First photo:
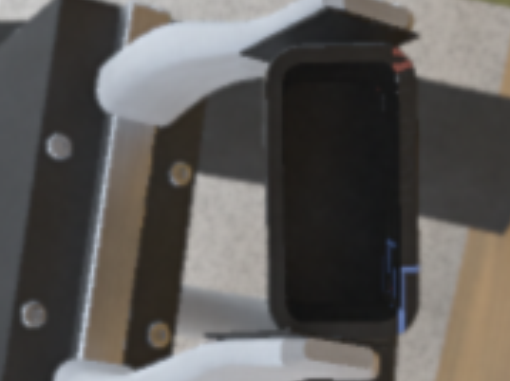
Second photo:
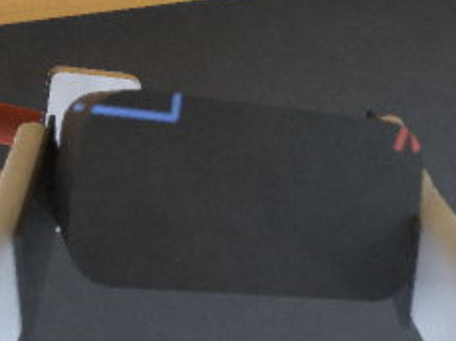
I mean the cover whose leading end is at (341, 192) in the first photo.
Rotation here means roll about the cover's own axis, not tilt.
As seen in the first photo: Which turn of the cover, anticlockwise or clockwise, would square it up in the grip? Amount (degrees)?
clockwise, 7.7°
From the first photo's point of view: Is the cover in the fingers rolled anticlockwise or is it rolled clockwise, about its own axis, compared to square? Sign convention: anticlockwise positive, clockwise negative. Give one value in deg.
7.7
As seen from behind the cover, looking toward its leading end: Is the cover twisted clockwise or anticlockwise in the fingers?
clockwise
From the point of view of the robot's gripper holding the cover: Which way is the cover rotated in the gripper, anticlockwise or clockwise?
clockwise
